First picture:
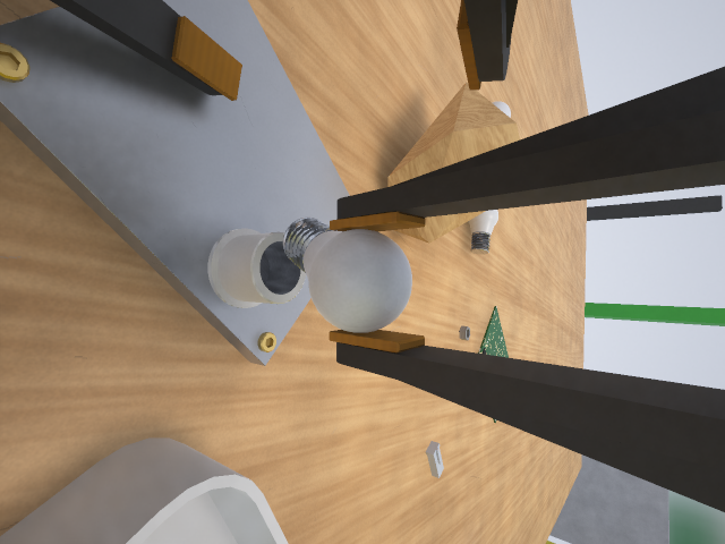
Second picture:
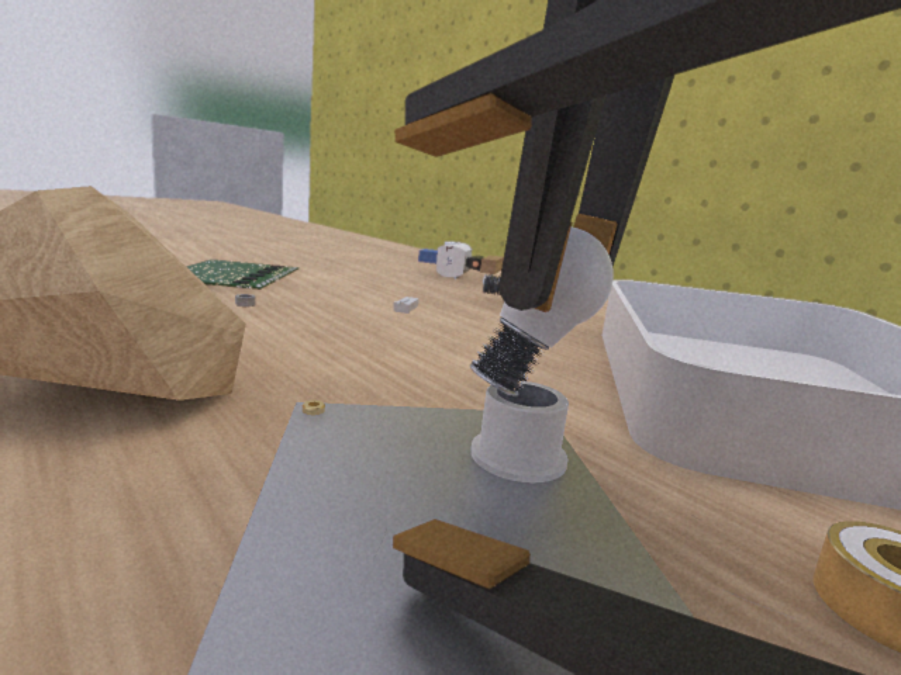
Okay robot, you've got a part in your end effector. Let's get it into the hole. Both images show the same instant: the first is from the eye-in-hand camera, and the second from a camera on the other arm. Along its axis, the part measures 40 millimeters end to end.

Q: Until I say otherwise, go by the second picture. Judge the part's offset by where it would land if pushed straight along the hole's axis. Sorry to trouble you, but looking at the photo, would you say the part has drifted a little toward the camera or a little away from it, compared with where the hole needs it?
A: toward

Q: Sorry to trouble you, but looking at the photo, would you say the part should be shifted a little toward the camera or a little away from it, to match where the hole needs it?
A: away

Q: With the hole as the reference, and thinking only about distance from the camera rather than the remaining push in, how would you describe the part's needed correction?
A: Further from the camera

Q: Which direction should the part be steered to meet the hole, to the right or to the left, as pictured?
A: It should be steered to the right.

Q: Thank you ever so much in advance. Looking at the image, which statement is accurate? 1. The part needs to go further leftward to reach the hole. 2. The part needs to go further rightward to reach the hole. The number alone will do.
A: 2

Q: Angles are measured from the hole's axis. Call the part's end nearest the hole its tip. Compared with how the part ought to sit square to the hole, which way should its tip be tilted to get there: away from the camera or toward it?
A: Away from the camera

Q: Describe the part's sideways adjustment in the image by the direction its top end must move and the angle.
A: Left, 25°

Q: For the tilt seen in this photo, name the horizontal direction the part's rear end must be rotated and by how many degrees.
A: Left, 25°
